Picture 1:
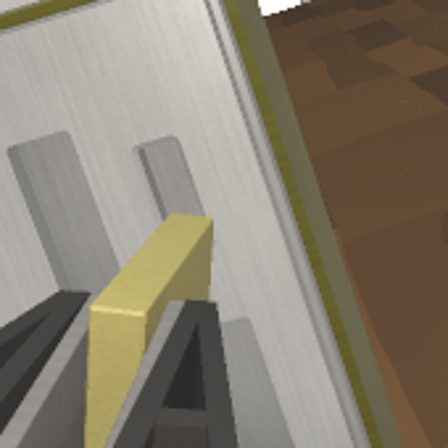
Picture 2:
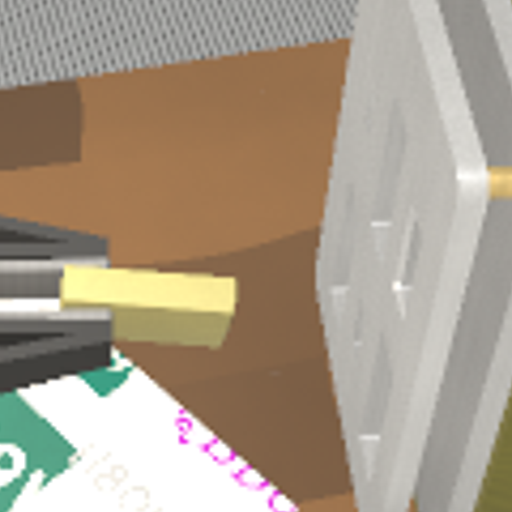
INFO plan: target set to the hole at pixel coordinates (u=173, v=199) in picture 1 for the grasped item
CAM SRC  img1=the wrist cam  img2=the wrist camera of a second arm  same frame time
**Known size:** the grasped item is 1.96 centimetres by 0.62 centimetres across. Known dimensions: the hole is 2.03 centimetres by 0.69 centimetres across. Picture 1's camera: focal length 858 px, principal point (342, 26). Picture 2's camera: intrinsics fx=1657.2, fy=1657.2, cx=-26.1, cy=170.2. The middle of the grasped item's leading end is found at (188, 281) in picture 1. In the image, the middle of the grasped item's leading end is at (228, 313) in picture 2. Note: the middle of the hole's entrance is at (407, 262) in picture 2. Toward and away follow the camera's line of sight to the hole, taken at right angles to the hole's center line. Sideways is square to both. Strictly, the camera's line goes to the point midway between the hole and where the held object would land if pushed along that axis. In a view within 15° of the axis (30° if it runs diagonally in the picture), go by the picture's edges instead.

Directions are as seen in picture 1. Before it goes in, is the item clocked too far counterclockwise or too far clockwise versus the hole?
clockwise
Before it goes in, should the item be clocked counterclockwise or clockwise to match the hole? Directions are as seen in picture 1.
counterclockwise
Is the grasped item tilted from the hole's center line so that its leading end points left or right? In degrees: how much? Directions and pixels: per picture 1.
Right, 6°
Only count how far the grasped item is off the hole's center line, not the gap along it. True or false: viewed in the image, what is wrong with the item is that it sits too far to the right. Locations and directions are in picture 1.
True
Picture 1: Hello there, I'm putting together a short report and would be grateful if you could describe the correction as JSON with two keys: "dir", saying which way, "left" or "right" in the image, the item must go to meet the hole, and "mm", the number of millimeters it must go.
{"dir": "left", "mm": 8}
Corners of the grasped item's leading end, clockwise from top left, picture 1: (170, 211), (214, 216), (206, 350), (163, 344)
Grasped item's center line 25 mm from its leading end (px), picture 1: (124, 378)
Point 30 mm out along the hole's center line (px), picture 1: (130, 277)
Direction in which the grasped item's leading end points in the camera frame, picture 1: [0.11, -0.14, 0.98]
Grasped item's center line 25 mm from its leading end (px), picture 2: (81, 302)
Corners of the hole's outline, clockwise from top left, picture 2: (412, 207), (419, 238), (402, 316), (395, 285)
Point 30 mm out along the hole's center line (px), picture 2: (231, 267)
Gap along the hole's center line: 31 mm
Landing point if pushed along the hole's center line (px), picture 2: (413, 308)
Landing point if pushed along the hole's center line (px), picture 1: (221, 199)
